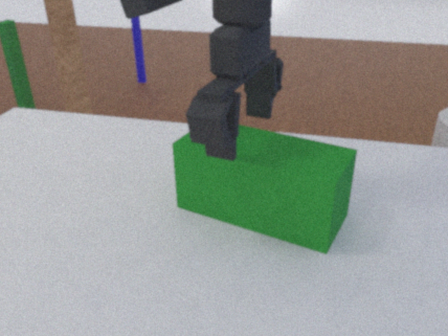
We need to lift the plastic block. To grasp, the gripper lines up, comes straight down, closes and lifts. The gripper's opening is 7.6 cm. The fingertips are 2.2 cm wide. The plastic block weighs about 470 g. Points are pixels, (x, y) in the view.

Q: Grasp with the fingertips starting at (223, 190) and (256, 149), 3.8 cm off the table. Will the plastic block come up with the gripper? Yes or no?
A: Yes
